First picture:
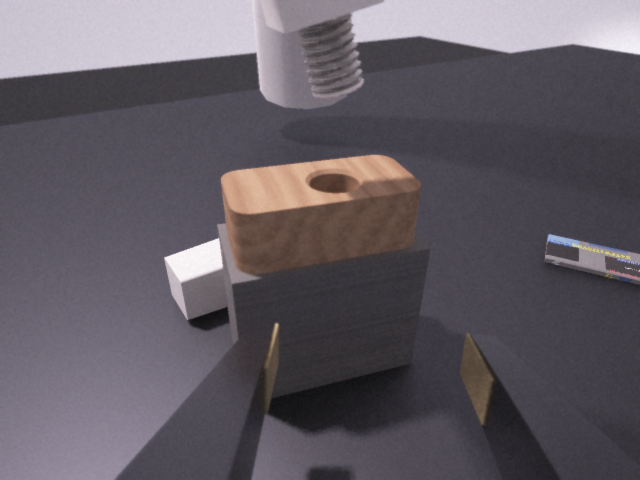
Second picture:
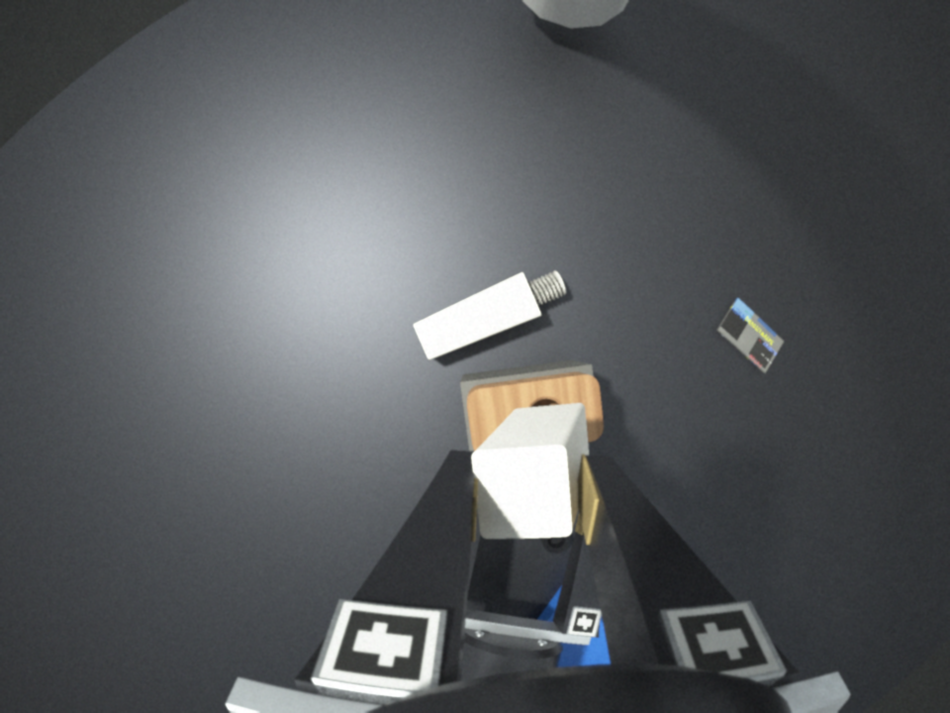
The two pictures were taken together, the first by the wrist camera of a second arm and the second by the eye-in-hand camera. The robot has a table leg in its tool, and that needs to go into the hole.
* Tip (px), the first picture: (338, 89)
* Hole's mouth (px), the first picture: (334, 180)
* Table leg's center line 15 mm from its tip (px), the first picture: (326, 35)
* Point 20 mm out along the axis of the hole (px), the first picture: (336, 120)
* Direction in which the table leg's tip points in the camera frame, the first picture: [0.24, 0.81, 0.54]
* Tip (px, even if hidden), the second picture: (556, 432)
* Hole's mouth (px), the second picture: (546, 417)
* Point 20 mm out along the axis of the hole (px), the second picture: (553, 424)
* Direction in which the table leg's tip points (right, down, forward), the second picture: [0.25, -0.01, 0.97]
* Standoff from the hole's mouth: 30.0 mm
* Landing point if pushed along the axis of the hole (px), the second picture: (546, 421)
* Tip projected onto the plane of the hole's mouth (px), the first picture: (335, 182)
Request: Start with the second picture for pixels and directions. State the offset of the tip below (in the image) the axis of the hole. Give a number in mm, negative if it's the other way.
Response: +1.9
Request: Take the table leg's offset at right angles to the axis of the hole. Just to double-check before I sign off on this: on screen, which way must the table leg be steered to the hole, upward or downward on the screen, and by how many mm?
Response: Upward, 1.9 mm
